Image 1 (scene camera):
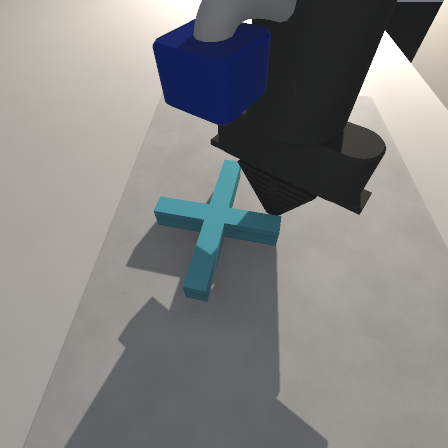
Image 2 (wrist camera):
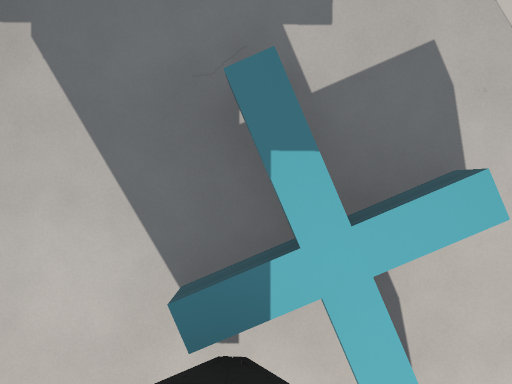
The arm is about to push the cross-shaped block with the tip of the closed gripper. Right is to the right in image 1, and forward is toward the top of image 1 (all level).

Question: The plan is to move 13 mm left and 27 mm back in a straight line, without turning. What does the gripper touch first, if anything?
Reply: The cross-shaped block
